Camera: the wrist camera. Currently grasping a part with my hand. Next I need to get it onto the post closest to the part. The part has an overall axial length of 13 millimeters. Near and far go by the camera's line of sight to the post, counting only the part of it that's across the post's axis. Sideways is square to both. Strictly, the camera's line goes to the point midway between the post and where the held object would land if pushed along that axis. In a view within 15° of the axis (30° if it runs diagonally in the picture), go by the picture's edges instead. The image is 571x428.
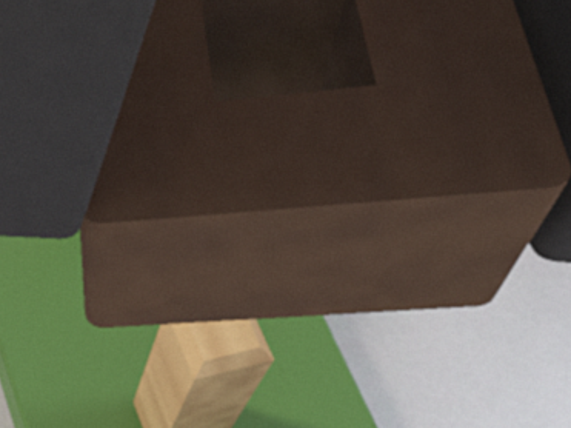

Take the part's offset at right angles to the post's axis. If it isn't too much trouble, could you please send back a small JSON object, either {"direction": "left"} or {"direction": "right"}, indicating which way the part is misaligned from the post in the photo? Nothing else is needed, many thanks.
{"direction": "left"}

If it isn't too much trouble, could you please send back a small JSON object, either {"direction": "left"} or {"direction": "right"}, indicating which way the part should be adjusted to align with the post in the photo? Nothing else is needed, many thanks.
{"direction": "right"}

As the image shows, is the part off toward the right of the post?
No

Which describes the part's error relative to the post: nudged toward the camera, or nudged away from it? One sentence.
It's nudged toward the camera.

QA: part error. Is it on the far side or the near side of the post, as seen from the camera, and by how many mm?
Near side, 4.0 mm

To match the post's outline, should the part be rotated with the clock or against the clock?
against

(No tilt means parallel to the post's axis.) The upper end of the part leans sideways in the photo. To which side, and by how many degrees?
Left, 7.0°

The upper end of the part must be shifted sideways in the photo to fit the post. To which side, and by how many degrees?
Right, 7.0°

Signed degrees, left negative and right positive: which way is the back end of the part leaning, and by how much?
-7.0°
